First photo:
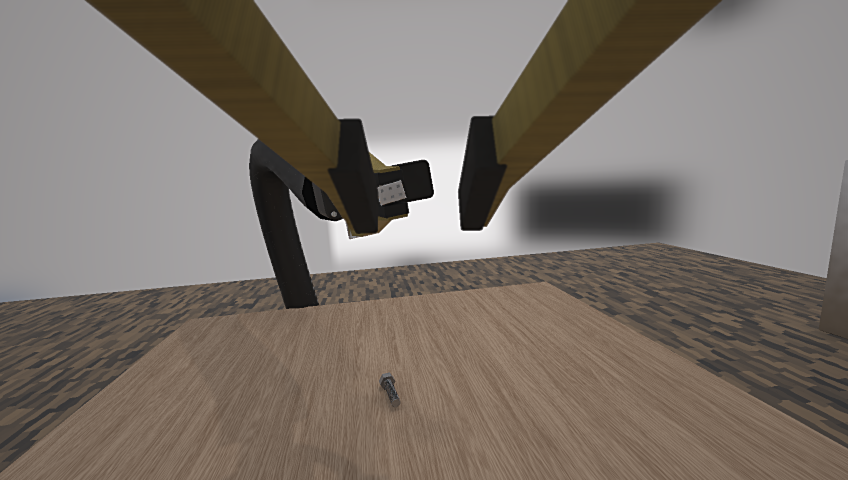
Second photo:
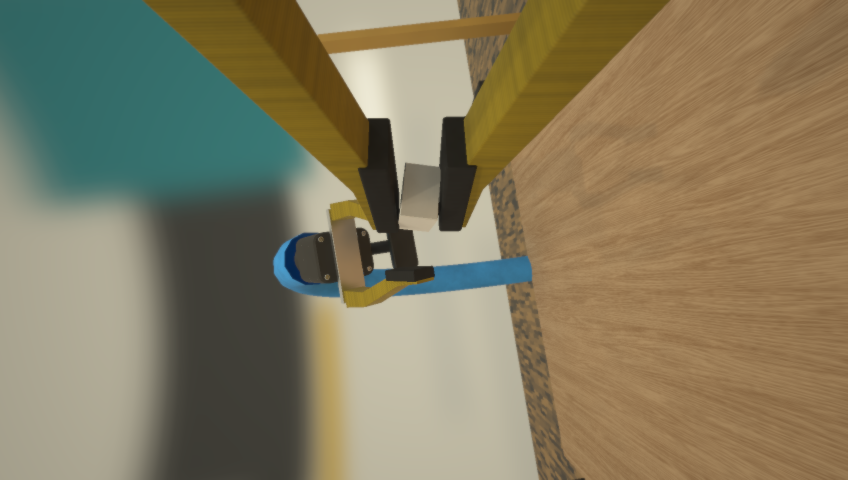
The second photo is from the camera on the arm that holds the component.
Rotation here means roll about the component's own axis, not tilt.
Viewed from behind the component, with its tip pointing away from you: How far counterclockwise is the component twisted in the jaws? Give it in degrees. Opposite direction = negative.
-7
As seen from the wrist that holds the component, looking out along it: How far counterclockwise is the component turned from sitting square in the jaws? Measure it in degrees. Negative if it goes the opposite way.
-7
